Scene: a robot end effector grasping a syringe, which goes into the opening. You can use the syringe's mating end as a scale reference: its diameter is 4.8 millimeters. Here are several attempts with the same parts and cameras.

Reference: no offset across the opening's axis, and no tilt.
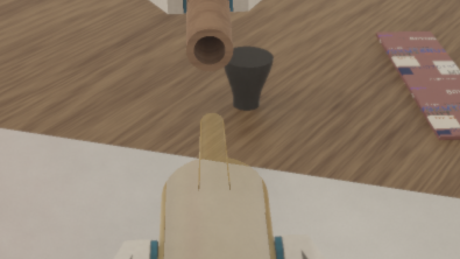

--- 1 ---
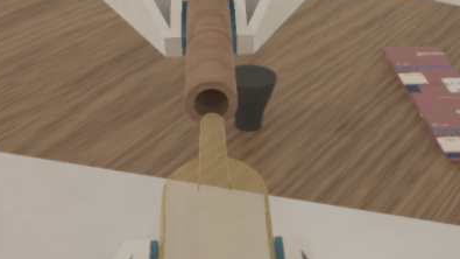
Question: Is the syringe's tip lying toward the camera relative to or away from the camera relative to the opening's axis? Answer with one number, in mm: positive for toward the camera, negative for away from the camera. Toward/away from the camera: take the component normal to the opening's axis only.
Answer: 0.1

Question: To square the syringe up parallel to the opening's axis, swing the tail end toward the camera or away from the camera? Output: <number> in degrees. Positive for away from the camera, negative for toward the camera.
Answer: 0.0

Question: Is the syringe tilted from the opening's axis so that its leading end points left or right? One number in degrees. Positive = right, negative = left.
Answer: 0.0

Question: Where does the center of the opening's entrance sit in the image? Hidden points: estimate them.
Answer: [211, 104]

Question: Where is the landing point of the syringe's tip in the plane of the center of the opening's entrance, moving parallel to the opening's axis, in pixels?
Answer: [211, 103]

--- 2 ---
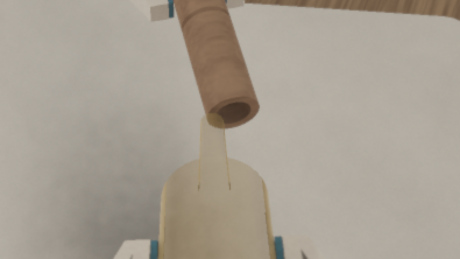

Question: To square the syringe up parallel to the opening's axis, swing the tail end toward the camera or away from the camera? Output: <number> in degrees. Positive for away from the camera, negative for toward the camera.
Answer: 25.8

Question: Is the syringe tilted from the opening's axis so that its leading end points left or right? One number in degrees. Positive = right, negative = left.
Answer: 7.2

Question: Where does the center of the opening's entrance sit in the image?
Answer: [233, 113]

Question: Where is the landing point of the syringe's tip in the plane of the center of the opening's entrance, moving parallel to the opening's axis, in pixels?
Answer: [210, 117]

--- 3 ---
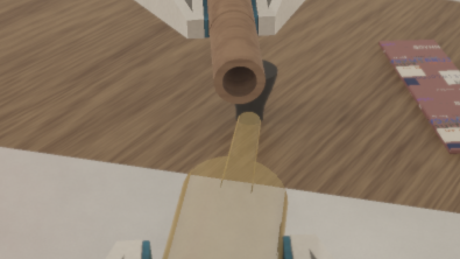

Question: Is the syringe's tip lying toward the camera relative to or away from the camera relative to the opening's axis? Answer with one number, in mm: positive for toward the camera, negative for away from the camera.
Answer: -1.5

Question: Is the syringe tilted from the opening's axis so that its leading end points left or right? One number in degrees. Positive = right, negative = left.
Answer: 10.4

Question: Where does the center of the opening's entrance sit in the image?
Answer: [239, 81]

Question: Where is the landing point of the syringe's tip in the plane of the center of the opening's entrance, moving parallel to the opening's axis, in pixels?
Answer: [244, 88]

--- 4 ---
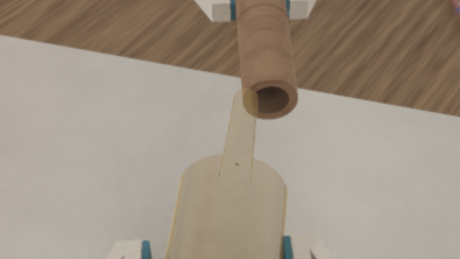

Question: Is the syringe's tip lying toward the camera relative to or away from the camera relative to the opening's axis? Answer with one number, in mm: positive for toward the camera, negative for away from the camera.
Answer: 1.7

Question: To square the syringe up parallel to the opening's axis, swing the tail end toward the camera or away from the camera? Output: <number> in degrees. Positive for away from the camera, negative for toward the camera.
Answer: 3.8

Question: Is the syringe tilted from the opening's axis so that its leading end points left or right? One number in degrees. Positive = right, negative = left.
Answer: 8.0

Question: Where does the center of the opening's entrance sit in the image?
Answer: [270, 100]

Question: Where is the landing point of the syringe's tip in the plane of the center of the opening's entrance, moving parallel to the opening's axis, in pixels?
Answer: [246, 94]
